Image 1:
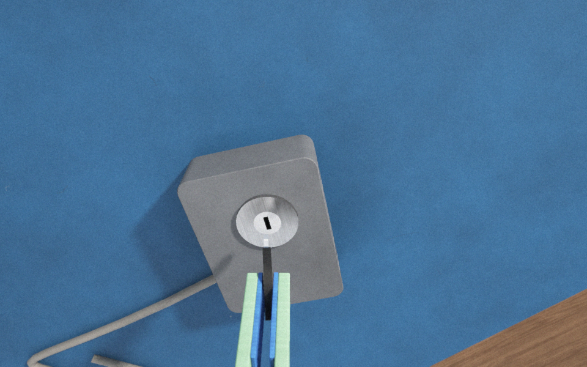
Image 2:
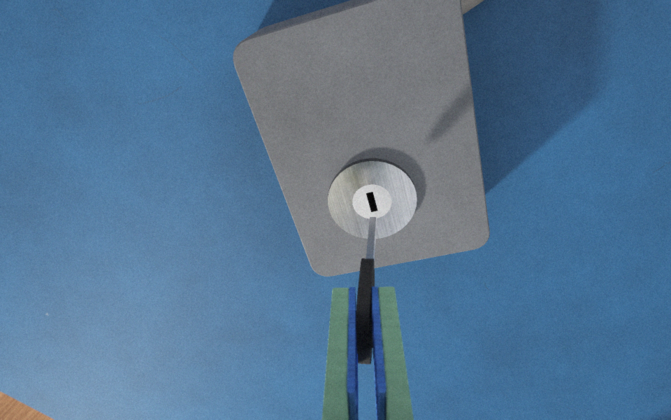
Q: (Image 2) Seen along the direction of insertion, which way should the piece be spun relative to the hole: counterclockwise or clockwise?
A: It should be spun counterclockwise.
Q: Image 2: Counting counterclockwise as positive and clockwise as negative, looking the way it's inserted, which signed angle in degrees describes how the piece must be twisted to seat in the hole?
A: 13°
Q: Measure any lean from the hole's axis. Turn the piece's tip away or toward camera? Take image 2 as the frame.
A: away
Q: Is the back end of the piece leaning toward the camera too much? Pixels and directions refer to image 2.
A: No
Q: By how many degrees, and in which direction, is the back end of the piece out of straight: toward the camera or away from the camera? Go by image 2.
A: 9°, away from the camera
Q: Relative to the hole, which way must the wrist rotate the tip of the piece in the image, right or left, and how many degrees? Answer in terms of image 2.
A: Left, 4 degrees
